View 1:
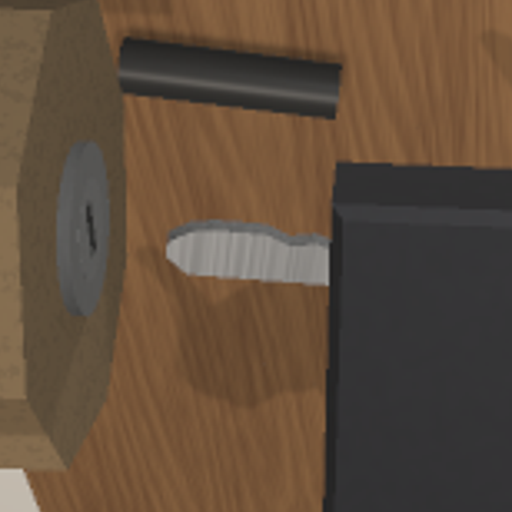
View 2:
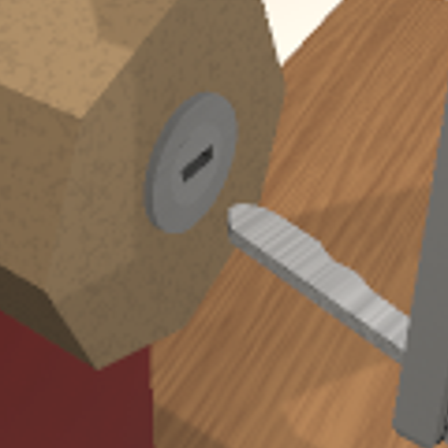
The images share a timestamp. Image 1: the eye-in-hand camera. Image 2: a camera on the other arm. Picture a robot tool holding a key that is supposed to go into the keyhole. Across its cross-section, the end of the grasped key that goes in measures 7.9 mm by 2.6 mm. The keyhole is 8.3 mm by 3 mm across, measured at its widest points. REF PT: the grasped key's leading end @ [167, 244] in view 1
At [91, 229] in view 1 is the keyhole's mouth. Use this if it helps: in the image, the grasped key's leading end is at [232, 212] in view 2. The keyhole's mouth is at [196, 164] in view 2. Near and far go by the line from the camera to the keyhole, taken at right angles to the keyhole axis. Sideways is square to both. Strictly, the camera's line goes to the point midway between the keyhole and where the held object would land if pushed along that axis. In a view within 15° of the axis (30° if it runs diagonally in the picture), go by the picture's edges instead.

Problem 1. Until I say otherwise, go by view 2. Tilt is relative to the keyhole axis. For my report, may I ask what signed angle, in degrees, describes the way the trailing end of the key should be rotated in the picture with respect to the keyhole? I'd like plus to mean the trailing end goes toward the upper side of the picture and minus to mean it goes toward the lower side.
+10°
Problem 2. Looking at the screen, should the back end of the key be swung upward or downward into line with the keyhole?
upward
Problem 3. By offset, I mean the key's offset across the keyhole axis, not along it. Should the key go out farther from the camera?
Yes
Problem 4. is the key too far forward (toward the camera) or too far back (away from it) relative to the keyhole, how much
too far forward, 1.2 mm
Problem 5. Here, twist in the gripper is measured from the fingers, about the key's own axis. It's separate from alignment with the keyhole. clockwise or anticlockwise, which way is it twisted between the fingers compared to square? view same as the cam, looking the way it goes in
anticlockwise
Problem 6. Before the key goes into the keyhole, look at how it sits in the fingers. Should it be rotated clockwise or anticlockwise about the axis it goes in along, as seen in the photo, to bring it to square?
It should be rotated clockwise.
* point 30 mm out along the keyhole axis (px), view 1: [316, 238]
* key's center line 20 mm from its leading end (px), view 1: [311, 255]
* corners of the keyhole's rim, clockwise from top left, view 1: [89, 197], [96, 246], [92, 260], [85, 210]
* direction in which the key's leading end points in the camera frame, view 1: [-0.98, -0.08, -0.18]
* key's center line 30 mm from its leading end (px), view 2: [402, 330]
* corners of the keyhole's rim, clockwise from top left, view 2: [181, 169], [211, 144], [211, 159], [181, 184]
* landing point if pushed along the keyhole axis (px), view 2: [182, 190]
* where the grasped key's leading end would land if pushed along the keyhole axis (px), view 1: [97, 241]
